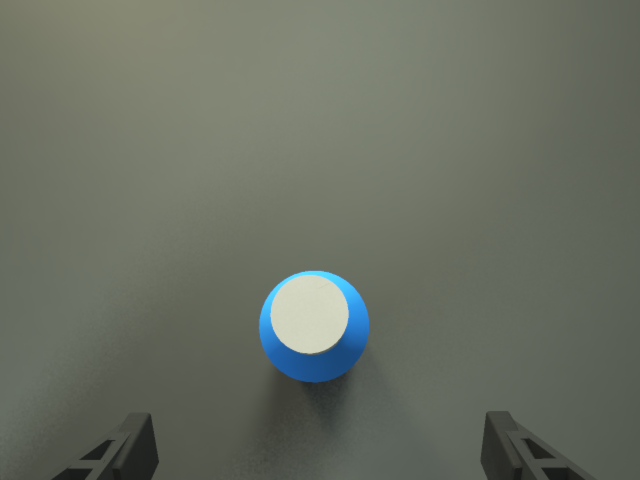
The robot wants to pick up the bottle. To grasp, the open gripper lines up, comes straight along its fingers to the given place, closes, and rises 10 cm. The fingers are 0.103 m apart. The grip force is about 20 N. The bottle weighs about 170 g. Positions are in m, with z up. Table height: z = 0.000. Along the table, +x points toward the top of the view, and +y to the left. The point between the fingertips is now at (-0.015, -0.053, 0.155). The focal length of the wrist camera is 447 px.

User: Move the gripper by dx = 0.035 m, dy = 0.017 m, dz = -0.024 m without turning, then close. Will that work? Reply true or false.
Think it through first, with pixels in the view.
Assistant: Open fingertips: (144, 330) and (407, 328)
Their height above the table: 0.131 m
Way in: clear.
The fingers overlap it by 0.018 m from their tips.
Width at the pads: 0.028 m
Once gripped, the pads press on it about 10° from head-on.
Weight: about 170 g
Center of mass: (316, 331)
The pads can hold that.
Answer: true

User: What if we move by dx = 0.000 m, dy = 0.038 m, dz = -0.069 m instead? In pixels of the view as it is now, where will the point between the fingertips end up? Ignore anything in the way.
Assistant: (239, 415)

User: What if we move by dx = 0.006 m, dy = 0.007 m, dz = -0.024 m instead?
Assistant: (301, 408)

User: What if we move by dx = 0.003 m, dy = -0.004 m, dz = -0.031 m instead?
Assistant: (331, 416)

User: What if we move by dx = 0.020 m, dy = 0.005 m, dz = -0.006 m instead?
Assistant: (304, 370)

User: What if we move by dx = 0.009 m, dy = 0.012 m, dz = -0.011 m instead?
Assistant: (285, 403)

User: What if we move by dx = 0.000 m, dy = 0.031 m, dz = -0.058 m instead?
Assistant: (250, 417)

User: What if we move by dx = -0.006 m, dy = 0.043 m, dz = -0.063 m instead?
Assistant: (225, 430)
